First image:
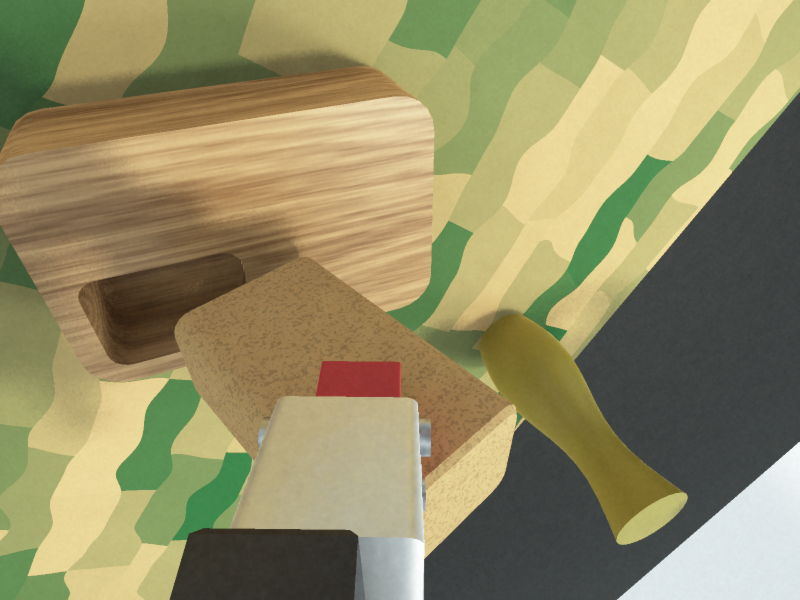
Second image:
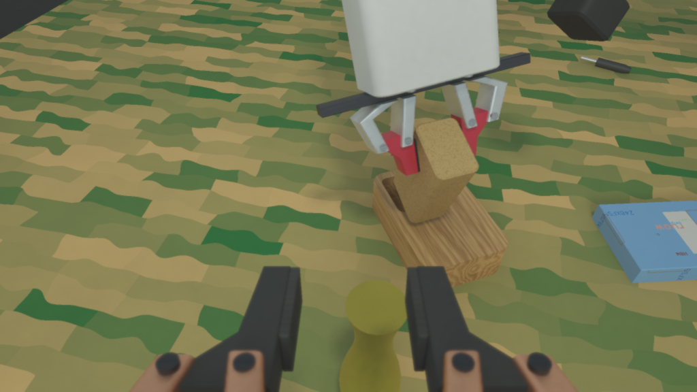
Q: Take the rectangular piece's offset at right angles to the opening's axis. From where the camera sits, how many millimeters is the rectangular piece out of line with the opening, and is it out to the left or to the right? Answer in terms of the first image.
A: 18 mm, to the right
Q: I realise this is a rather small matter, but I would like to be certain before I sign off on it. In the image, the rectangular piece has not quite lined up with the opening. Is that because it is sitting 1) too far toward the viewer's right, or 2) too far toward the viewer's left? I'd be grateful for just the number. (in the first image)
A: 1
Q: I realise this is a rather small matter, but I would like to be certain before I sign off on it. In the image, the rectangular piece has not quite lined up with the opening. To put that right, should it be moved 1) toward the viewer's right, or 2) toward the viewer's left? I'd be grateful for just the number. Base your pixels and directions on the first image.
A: 2
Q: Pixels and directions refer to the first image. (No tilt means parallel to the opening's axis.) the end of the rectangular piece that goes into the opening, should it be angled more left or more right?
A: right
